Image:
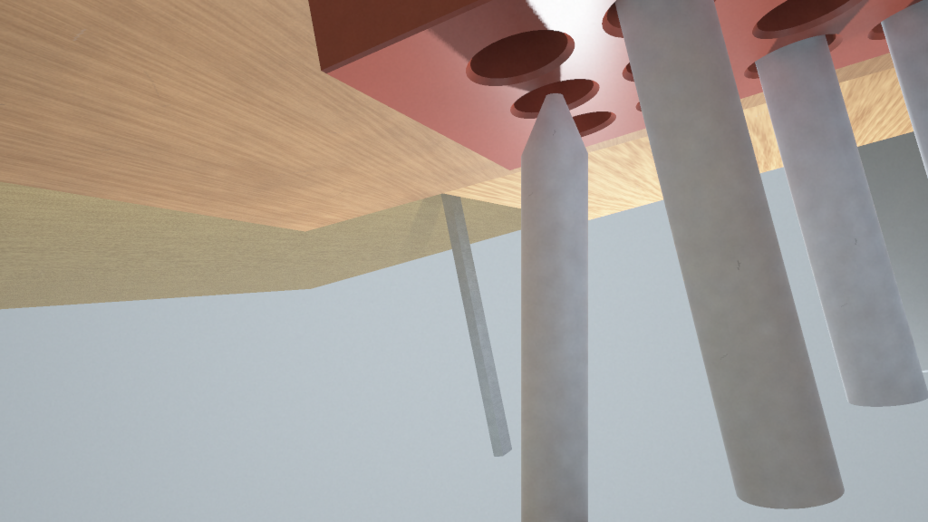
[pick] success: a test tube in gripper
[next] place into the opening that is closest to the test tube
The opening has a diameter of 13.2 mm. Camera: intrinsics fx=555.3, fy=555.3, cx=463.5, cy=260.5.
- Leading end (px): (554, 95)
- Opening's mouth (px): (554, 100)
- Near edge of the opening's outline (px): (551, 85)
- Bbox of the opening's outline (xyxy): [515, 81, 594, 116]
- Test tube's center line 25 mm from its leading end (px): (554, 254)
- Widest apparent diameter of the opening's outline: 82 px
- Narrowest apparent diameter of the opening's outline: 28 px
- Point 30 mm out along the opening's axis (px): (595, 279)
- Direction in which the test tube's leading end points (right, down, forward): [0.00, -1.00, 0.00]

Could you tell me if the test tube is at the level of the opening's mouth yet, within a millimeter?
Yes
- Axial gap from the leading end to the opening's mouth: 0 mm
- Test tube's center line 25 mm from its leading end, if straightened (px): (589, 249)
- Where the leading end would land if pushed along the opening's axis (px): (553, 93)

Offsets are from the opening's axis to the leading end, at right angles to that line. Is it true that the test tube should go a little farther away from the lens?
Yes

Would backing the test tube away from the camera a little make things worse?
No

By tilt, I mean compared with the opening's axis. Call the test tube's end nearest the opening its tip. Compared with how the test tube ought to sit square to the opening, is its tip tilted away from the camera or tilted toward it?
Toward it
